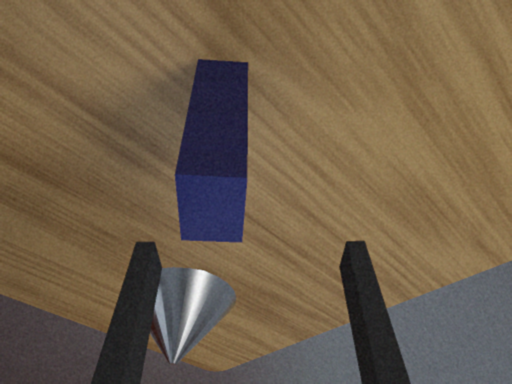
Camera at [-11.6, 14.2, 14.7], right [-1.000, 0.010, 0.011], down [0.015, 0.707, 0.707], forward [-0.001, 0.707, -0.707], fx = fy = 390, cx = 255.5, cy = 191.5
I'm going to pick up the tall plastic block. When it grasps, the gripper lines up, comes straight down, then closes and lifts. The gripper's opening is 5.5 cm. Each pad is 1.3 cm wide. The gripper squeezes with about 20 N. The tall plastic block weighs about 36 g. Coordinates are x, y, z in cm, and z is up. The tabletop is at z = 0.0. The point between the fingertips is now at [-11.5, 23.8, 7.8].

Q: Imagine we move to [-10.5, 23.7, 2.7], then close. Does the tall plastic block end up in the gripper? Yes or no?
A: Yes
